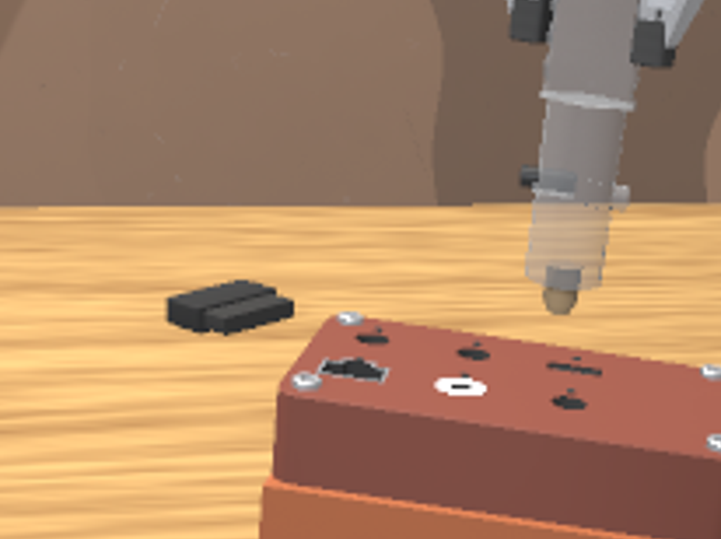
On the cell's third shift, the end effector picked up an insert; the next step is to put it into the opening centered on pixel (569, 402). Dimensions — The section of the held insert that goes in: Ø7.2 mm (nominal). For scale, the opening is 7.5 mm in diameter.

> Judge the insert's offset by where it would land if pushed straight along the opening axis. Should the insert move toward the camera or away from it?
toward
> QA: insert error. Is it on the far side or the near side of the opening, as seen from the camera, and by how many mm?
Far side, 9.8 mm
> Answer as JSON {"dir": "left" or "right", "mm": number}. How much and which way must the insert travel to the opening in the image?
{"dir": "right", "mm": 4.9}
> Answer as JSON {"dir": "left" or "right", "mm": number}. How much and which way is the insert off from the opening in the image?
{"dir": "left", "mm": 4.9}
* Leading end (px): (558, 311)
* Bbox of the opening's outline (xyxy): [550, 396, 587, 409]
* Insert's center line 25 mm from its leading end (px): (574, 193)
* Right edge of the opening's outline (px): (587, 405)
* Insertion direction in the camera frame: [-0.14, 0.93, 0.35]
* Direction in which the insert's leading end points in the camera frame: [-0.14, 0.93, 0.35]
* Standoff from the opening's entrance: 1.60 cm
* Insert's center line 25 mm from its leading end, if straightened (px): (574, 193)
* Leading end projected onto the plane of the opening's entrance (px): (548, 383)
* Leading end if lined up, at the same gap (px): (579, 329)
